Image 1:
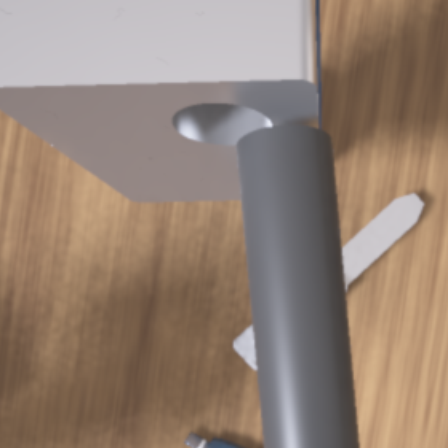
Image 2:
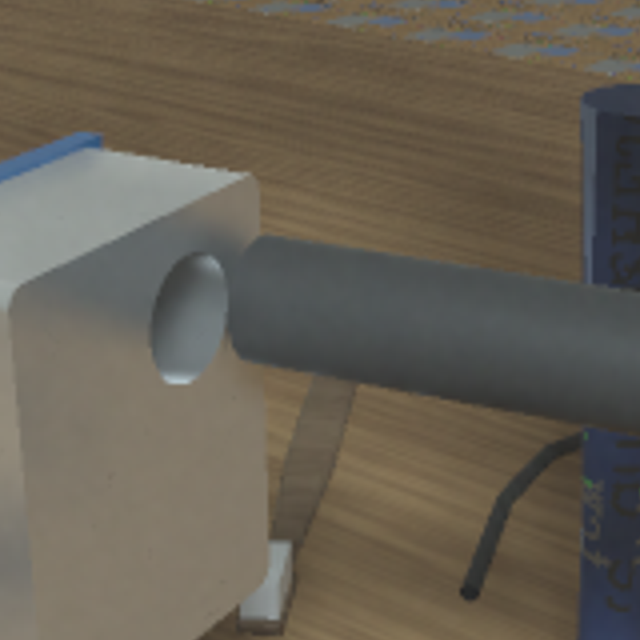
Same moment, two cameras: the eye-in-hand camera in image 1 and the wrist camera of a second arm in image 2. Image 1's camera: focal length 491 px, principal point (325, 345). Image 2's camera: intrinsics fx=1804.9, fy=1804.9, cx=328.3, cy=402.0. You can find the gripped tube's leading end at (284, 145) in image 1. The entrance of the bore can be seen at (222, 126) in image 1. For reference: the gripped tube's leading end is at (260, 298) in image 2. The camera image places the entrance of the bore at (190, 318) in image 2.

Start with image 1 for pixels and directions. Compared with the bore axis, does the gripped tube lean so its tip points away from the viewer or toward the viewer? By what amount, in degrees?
Away, 1°

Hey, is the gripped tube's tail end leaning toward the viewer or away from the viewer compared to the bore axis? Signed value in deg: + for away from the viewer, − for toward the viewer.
-1

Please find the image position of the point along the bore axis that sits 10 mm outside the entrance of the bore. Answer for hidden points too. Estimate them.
(224, 173)

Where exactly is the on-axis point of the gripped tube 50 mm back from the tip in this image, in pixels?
(305, 377)

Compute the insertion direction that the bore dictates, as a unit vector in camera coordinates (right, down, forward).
[-0.03, -1.00, -0.02]

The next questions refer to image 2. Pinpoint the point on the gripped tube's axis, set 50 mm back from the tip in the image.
(558, 350)

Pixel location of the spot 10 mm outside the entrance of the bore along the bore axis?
(244, 330)

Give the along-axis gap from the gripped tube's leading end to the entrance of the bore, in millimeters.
4.4 mm

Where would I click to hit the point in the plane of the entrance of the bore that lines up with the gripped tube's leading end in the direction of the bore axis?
(236, 293)

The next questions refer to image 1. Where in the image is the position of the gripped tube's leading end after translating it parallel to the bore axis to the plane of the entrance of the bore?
(284, 125)
